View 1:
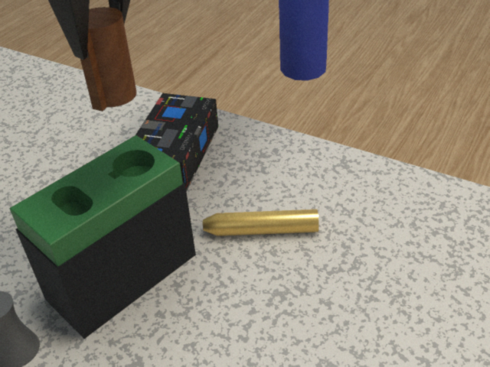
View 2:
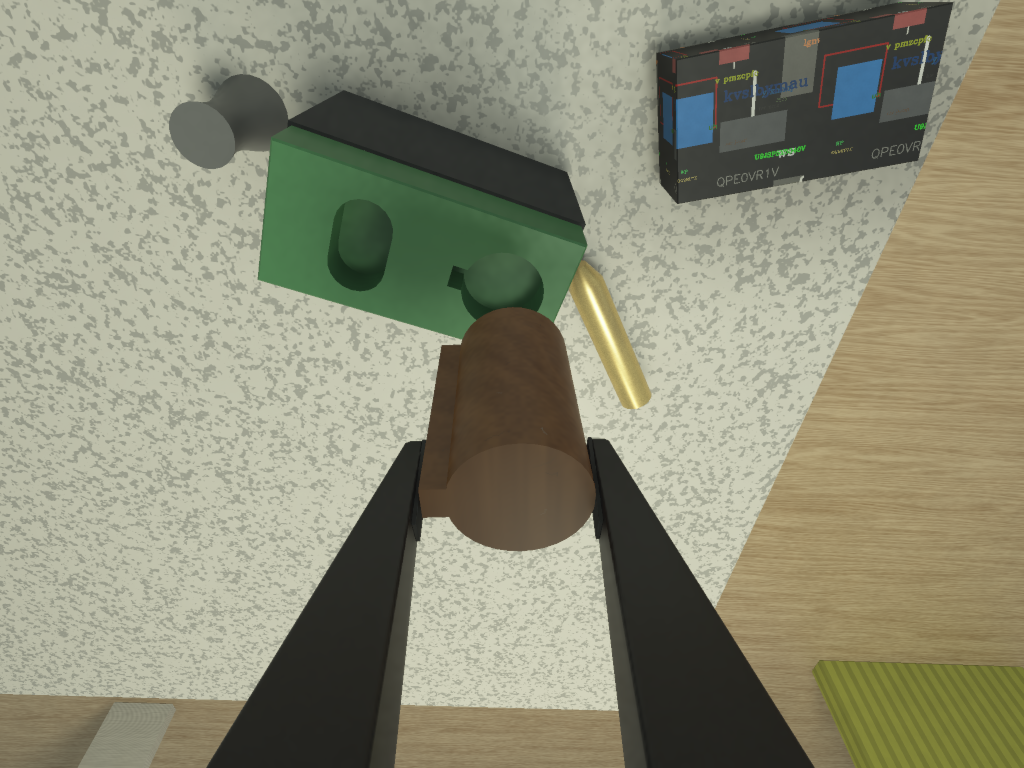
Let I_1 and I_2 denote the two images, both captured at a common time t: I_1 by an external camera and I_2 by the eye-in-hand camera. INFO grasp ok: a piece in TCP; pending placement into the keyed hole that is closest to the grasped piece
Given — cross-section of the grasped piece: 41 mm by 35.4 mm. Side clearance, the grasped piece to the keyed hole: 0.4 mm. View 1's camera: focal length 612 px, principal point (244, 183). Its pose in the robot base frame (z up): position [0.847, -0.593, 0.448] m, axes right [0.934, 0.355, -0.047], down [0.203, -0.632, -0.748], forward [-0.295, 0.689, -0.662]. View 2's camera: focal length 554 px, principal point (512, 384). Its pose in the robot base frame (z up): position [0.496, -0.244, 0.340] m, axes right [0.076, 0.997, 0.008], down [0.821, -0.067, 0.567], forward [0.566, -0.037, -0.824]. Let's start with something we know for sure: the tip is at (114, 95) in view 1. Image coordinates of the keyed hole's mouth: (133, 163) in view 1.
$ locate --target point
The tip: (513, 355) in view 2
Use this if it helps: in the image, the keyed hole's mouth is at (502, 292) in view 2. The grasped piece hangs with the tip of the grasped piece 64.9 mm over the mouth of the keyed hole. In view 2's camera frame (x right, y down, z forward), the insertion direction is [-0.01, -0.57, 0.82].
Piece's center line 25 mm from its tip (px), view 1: (108, 67)
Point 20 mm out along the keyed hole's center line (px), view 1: (129, 144)
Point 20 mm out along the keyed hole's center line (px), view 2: (502, 313)
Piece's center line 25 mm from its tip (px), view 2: (515, 399)
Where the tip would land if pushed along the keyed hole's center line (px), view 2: (511, 276)
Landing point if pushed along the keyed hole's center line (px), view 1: (128, 158)
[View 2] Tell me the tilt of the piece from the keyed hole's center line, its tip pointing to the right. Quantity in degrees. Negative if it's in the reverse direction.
-1
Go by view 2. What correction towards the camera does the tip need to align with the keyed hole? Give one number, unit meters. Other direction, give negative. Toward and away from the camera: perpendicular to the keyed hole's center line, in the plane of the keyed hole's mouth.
-0.0077
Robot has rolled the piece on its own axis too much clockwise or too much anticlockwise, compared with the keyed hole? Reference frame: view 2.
anticlockwise
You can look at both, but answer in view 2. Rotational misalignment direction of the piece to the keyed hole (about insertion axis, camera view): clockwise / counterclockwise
counterclockwise
